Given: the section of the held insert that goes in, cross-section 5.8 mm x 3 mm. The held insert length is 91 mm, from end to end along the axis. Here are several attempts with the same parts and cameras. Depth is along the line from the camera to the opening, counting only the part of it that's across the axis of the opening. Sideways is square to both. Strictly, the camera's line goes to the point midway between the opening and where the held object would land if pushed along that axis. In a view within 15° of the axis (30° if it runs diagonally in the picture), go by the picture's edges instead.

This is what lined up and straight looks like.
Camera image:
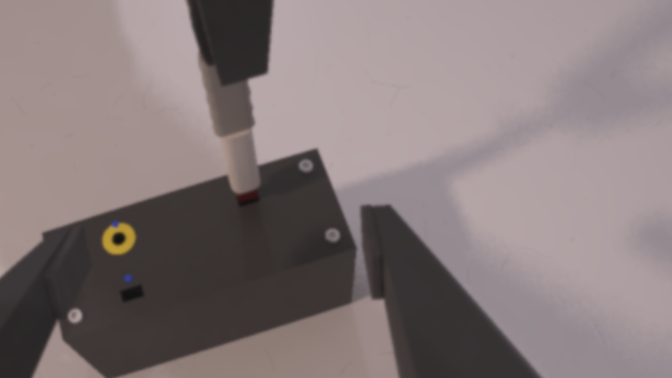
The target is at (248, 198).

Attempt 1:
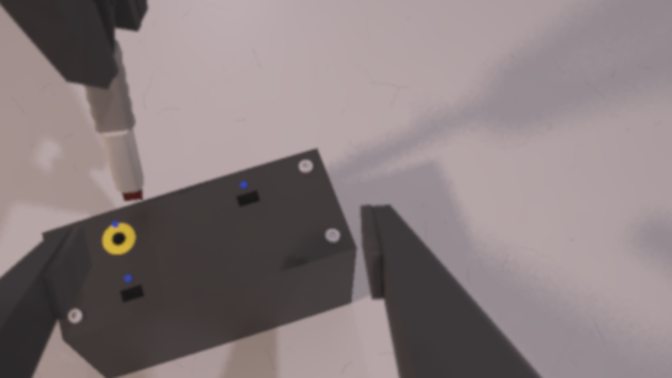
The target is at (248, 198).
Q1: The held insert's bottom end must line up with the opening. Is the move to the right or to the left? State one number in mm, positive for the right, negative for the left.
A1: 31.9

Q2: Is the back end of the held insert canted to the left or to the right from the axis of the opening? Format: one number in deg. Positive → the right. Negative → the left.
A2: 6

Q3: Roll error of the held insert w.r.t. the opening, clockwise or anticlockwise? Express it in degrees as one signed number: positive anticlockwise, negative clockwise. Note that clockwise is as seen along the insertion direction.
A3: -9
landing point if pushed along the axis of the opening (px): (136, 202)
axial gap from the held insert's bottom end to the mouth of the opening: 4.1 mm

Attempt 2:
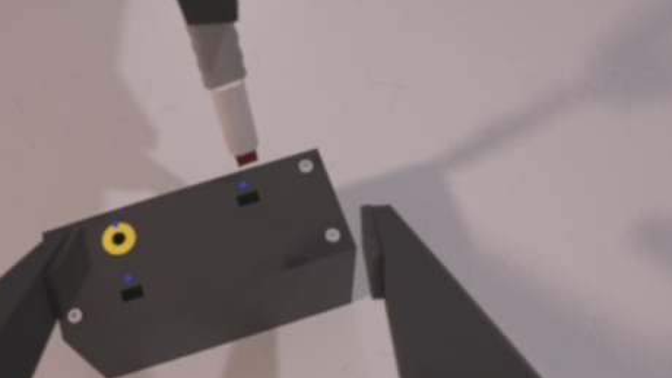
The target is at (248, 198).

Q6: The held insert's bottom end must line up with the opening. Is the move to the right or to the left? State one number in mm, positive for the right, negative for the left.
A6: -1.7

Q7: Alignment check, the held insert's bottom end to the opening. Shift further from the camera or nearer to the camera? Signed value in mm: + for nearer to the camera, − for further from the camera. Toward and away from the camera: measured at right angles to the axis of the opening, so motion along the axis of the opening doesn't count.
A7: 2.3

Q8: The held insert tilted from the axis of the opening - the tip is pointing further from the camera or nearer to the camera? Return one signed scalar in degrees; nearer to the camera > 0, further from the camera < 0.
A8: 1

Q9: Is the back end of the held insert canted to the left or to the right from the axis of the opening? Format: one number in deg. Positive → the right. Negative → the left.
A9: -3

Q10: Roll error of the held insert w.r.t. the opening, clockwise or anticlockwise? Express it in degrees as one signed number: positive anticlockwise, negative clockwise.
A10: 2
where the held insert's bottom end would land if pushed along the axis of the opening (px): (252, 190)
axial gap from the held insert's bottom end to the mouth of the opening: 18.0 mm

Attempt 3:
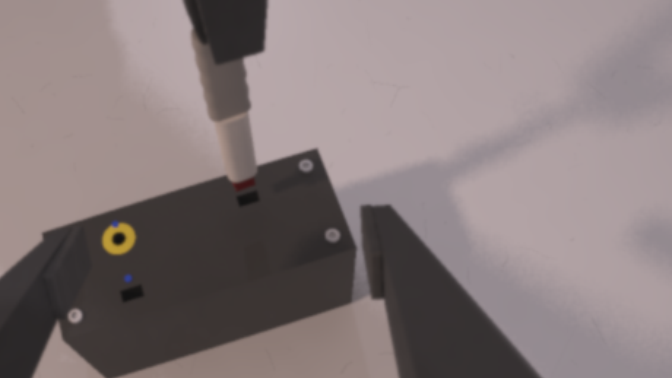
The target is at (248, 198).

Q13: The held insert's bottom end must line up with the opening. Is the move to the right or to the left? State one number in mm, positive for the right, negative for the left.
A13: 0.4

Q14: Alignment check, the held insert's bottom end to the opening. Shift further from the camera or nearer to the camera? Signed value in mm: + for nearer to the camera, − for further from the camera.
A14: -1.2

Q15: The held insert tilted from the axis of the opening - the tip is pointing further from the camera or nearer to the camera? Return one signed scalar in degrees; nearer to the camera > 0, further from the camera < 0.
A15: 0

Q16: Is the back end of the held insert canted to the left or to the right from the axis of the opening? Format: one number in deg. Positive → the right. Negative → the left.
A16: 0

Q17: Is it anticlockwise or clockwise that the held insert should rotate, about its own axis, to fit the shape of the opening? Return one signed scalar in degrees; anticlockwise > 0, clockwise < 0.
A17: -4
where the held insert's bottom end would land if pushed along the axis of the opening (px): (247, 202)
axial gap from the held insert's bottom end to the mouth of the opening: 11.0 mm

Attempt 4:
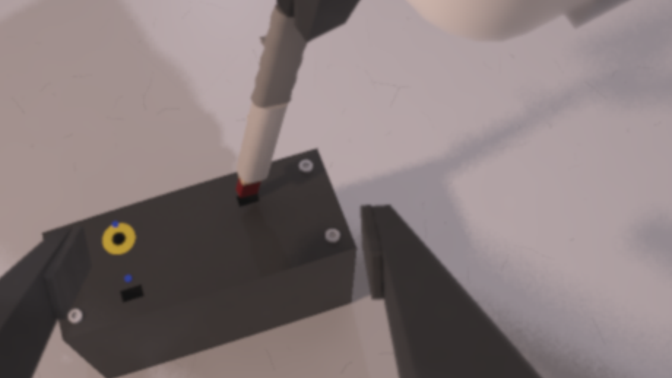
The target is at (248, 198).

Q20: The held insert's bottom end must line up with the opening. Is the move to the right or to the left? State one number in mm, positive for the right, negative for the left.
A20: 0.0

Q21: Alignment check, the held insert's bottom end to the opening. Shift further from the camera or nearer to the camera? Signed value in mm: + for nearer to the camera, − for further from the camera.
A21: 0.1

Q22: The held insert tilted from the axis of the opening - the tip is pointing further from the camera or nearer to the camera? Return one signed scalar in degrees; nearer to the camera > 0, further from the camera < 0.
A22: 9

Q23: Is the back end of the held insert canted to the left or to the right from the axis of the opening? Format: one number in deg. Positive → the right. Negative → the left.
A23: 16

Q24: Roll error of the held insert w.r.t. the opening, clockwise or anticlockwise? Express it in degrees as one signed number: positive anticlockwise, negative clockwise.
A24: 7
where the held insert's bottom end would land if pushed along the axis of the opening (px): (248, 198)
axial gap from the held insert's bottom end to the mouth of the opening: 4.1 mm

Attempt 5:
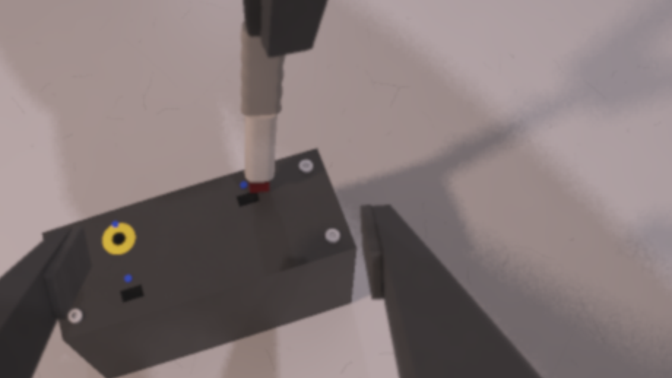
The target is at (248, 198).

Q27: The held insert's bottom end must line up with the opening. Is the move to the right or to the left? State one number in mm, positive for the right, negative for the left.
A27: -3.6

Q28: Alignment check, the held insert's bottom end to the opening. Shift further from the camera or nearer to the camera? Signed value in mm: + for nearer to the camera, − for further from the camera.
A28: 2.5

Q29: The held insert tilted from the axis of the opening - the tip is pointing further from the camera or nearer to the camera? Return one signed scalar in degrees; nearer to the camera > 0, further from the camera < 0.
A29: 4

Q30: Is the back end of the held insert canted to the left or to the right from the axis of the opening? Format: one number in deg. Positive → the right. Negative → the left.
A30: 6

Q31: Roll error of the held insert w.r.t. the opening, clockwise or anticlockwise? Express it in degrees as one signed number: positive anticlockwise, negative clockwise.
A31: -11
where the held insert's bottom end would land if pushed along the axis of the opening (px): (259, 189)
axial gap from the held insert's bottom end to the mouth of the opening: 0.5 mm

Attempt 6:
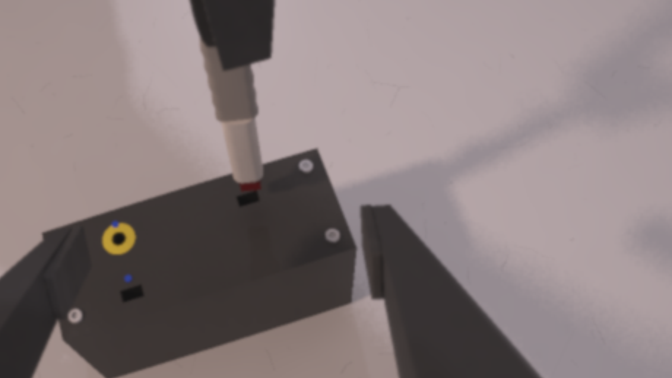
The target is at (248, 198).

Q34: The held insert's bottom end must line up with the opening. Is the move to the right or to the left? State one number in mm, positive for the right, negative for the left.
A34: -1.4

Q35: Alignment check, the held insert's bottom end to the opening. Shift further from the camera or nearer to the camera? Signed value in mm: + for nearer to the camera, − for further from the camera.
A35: -0.5

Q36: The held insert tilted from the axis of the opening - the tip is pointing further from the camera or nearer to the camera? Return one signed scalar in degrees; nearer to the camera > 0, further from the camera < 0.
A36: 0

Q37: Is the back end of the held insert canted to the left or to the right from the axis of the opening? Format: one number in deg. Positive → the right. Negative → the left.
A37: 0

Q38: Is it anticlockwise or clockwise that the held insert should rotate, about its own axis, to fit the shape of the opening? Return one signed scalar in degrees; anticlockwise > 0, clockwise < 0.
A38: 12
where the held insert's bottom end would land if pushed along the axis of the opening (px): (253, 199)
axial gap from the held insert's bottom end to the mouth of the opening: 7.9 mm

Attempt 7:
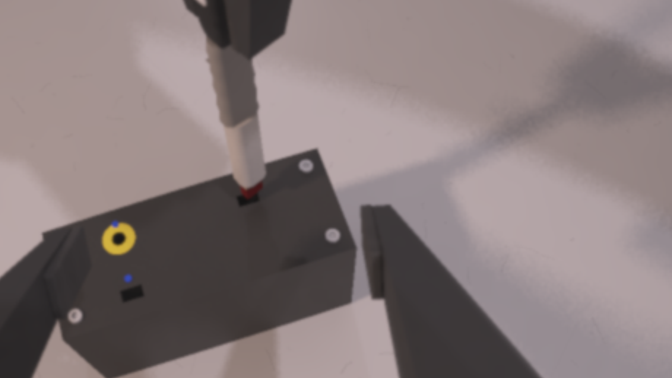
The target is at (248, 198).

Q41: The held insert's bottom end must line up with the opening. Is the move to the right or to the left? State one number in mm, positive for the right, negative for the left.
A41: -1.6

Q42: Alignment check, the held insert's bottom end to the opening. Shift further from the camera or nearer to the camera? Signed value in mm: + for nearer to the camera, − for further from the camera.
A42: 0.3

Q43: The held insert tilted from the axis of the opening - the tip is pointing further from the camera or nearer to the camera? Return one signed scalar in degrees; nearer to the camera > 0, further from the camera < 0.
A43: 3

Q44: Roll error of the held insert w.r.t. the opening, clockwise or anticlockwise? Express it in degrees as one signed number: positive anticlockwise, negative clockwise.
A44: 23
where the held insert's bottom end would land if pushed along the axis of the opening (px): (253, 196)
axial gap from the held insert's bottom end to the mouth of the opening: 3.9 mm
